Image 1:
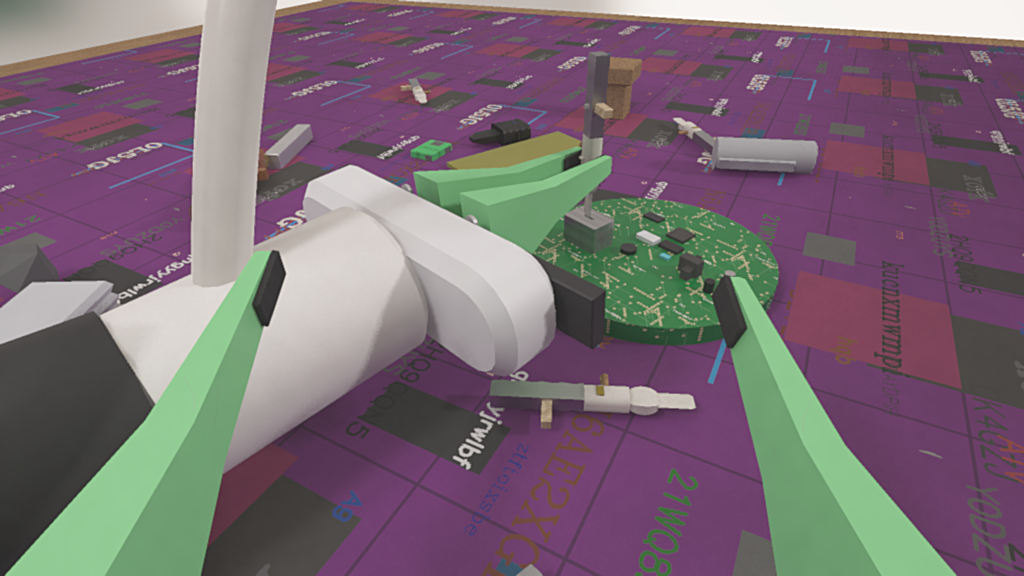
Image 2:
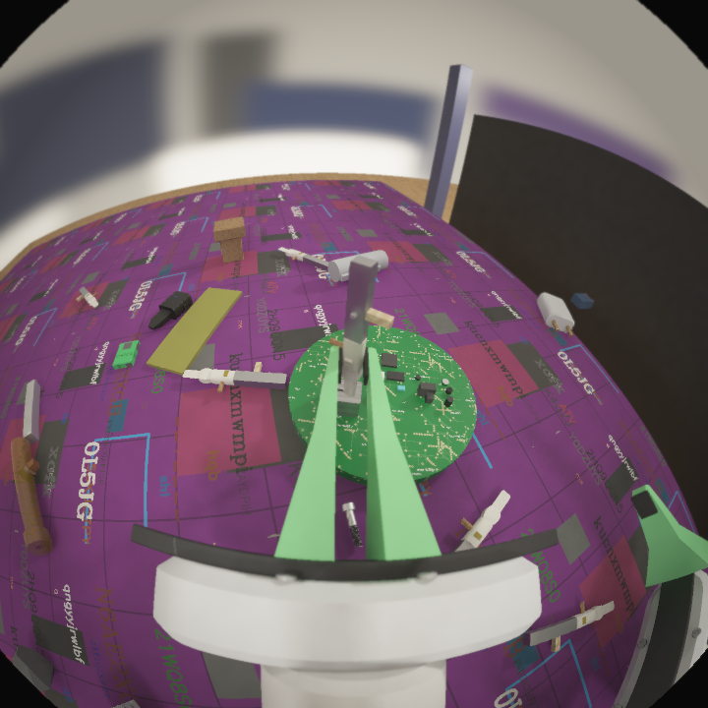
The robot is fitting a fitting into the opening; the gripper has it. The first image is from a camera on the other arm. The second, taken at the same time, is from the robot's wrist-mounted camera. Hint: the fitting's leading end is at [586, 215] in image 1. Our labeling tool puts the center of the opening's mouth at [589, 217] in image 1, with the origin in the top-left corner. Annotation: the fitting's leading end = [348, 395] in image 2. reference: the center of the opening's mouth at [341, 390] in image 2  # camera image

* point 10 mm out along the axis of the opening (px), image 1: [590, 197]
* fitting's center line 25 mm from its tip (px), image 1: [590, 162]
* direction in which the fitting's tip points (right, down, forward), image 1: [0.01, 0.83, 0.56]
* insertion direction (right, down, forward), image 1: [0.02, 0.82, 0.58]
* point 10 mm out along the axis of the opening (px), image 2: [342, 377]
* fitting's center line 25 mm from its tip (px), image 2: [352, 357]
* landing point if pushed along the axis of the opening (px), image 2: [347, 400]
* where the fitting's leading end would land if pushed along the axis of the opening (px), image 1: [586, 223]

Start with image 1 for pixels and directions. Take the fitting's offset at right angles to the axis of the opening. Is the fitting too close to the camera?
Yes.

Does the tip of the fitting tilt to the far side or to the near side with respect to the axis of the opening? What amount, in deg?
1.1° to the near side

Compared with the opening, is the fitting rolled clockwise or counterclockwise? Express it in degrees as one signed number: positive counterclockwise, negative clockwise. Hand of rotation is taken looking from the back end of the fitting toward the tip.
-23.3

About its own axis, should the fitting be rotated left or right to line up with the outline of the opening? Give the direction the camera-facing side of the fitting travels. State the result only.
right
